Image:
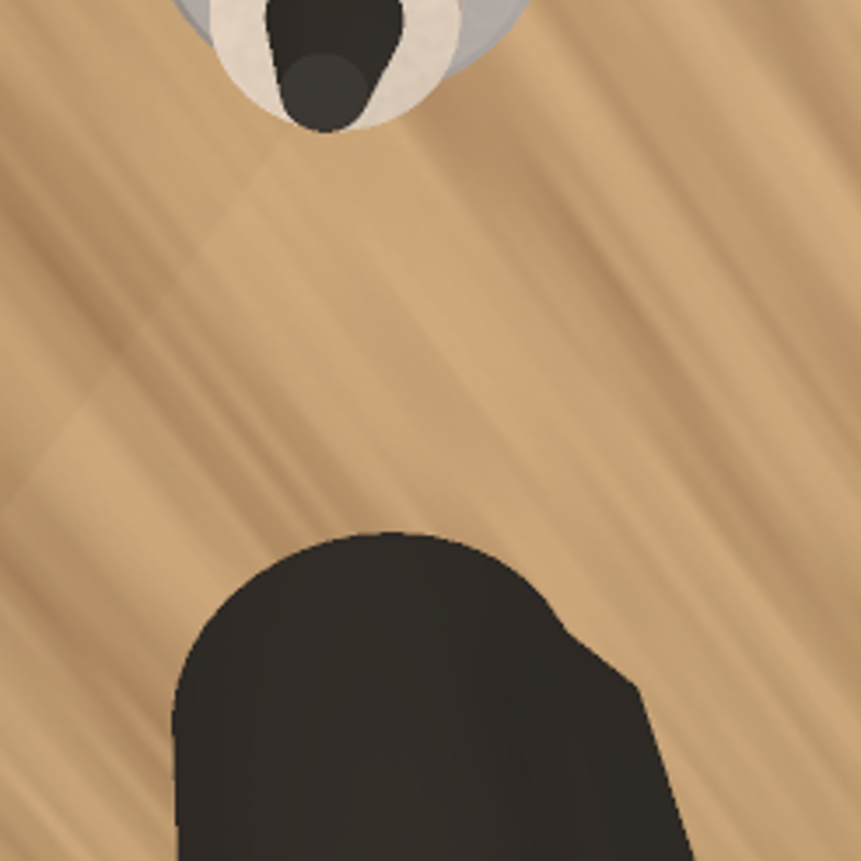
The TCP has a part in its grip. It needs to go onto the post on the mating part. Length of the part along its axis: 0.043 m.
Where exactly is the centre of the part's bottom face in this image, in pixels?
(378, 712)
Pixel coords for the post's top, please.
(323, 93)
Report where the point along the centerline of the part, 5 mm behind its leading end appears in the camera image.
(389, 780)
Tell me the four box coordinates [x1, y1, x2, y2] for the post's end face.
[279, 53, 368, 132]
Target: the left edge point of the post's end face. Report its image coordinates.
(279, 89)
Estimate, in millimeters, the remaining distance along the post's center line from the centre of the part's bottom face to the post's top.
8 mm
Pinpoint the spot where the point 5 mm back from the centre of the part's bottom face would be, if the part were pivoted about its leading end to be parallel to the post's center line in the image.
(372, 791)
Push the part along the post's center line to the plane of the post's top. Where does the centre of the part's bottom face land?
(385, 598)
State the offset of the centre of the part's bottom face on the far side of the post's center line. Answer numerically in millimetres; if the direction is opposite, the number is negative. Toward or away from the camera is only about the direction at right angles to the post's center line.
26
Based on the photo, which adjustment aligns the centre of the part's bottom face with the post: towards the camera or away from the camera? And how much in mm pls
26 mm towards
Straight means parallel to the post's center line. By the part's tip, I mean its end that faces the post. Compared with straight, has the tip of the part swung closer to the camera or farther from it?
farther
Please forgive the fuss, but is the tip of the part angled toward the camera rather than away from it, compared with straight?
No
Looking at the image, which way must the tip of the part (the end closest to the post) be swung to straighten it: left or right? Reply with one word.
right
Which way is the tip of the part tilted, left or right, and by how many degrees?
Left, 7 degrees
